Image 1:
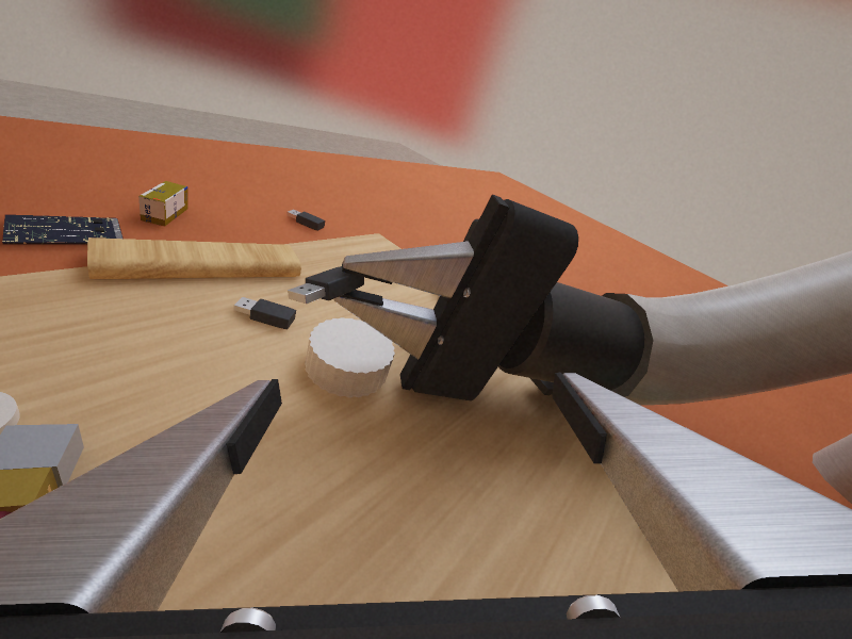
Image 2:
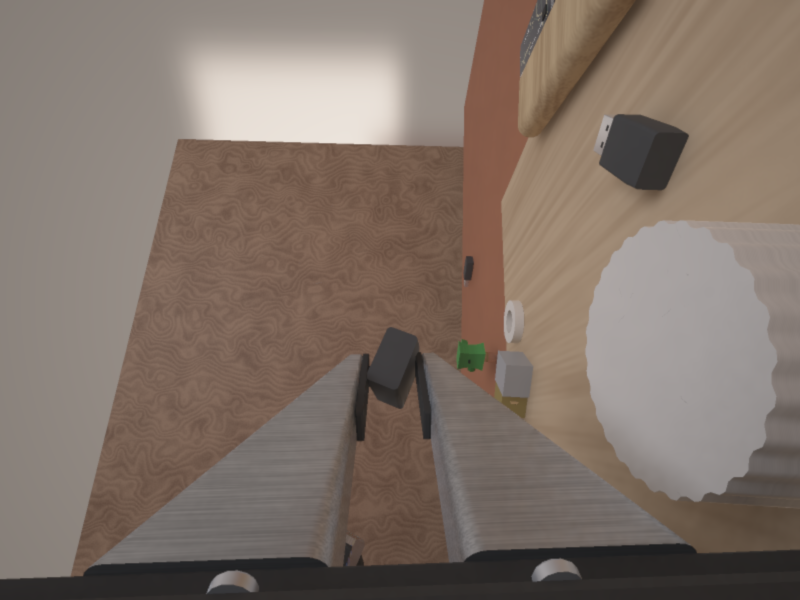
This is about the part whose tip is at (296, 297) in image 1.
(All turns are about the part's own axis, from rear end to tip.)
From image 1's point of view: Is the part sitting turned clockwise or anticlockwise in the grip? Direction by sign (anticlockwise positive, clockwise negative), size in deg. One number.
24.0
